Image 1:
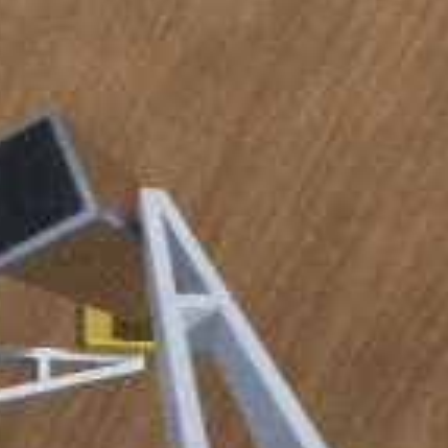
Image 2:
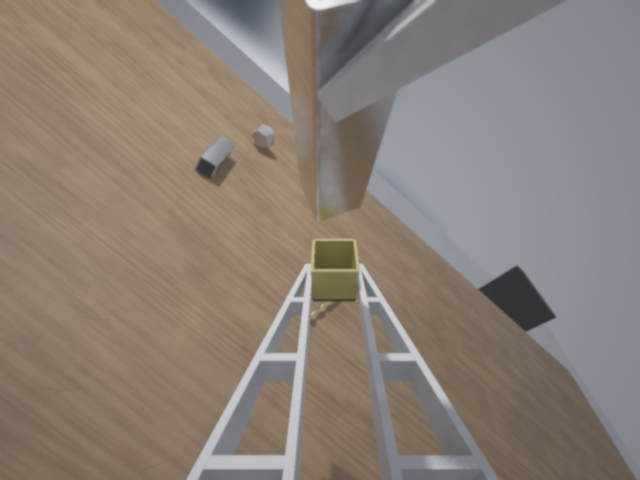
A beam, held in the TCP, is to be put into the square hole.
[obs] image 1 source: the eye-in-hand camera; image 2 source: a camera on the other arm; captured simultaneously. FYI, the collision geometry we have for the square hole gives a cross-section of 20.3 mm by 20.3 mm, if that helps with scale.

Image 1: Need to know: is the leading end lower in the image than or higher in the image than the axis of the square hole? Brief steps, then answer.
Leading end at (153, 264), square hole at (128, 300)
Gap along the axis ≈ 34.5 mm
Pushed straight in, it lands at (128, 291)
Its miss has a component of 8.8 px up in the image
Scale that way ≈ 3.86 px/mm
Offset = 8.8 / 3.86 = 2.3 mm
So: higher

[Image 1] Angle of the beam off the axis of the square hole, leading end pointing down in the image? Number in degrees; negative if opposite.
-1

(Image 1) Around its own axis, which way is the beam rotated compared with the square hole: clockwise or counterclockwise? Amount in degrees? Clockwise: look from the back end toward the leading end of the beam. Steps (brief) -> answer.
Across its leading end, its midline runs from (115, 283) to (192, 244)
Matched to the square hole, that would run from (111, 267) to (196, 261)
So it's rolled about 22° counterclockwise
So: counterclockwise, 22 deg

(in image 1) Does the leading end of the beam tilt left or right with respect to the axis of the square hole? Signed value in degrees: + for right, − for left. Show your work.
Leading end at (153, 264)
50 mm back along its center line: (71, 216)
If it were straight, that would be at (210, 203)
The difference has a component of 133.6 px left
At about 5.71 px/mm, that's 133.6 / 5.71 = 23.4 mm
Its back end leans asin(23.4 / 50) = 28° that way, so its leading end points right
So: +28

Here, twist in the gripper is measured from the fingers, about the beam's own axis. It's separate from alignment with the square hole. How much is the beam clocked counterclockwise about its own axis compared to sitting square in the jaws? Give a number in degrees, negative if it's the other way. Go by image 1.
+23

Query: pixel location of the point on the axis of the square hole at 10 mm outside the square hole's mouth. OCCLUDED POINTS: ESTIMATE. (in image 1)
(134, 294)

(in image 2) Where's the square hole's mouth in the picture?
(334, 254)

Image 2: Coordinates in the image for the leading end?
(330, 194)

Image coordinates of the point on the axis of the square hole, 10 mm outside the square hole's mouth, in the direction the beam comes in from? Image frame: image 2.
(335, 239)

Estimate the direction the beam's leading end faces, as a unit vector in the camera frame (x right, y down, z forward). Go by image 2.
[-0.03, 0.37, 0.93]

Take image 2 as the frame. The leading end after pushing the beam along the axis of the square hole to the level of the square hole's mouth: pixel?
(330, 254)

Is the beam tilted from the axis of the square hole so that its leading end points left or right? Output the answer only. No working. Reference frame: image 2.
left

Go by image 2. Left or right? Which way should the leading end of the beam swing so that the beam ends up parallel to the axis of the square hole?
right
